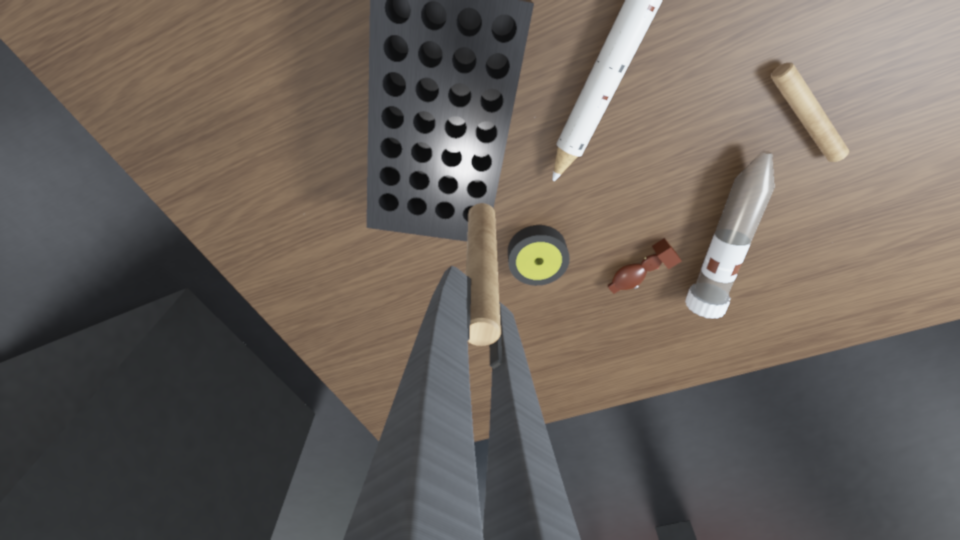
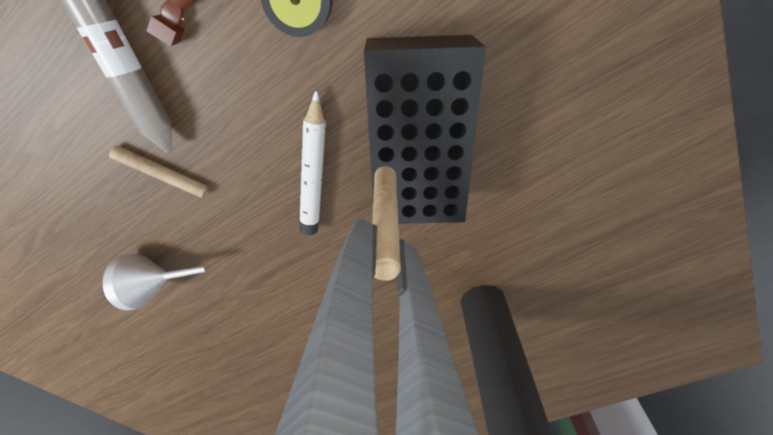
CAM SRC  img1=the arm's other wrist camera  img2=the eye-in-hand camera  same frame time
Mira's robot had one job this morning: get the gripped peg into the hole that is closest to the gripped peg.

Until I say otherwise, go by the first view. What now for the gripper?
It's lined up and straight, so guide it straight in.

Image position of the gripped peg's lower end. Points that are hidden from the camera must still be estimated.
[481, 213]

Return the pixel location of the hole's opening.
[481, 161]

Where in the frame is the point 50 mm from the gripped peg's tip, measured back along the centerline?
[481, 275]

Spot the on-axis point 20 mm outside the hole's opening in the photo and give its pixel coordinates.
[481, 175]

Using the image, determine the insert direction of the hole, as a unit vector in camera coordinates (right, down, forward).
[0.00, -0.58, 0.81]

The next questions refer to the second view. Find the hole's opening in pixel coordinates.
[385, 132]

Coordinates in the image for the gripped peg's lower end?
[385, 175]

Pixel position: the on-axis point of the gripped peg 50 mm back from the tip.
[385, 224]

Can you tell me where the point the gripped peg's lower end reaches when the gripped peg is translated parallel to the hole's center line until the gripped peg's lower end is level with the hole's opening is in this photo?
[385, 132]

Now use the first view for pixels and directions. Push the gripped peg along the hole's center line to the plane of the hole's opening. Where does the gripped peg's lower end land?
[481, 161]

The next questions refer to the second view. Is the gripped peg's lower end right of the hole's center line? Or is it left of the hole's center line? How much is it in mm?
0 mm
